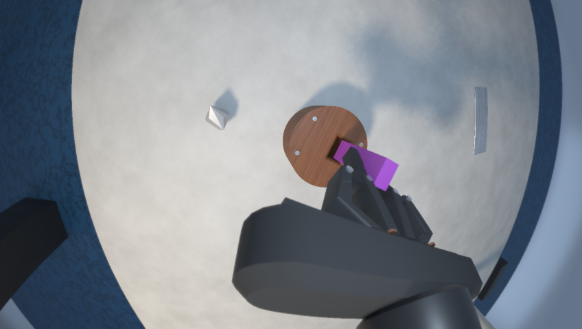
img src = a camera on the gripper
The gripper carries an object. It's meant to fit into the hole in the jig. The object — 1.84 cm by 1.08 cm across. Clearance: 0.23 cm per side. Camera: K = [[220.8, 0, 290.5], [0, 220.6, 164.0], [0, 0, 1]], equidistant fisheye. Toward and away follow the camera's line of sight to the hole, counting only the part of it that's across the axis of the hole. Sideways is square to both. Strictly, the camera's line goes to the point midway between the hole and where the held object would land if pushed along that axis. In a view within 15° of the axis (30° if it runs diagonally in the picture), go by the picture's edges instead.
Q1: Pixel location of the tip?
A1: (342, 151)
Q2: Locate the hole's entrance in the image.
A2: (339, 150)
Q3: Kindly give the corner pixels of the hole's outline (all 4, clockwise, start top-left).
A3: (338, 135), (351, 142), (340, 163), (327, 157)
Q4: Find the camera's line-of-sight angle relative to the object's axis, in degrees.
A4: 22°
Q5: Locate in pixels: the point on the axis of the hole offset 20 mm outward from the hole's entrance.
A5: (347, 154)
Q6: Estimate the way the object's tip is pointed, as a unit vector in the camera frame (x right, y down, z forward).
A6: [-0.12, -0.23, 0.97]
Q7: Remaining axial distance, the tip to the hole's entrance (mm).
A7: 5.5 mm
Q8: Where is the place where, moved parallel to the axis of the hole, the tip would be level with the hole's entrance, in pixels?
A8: (340, 150)
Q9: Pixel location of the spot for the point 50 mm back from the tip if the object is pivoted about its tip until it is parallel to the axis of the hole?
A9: (367, 165)
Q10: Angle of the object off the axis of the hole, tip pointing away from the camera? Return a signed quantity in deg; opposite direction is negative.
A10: 3
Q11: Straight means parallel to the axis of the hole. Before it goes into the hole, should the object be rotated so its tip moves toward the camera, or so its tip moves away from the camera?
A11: It should be rotated so its tip moves toward the camera.
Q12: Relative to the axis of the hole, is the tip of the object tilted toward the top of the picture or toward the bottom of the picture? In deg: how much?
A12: Down, 1°
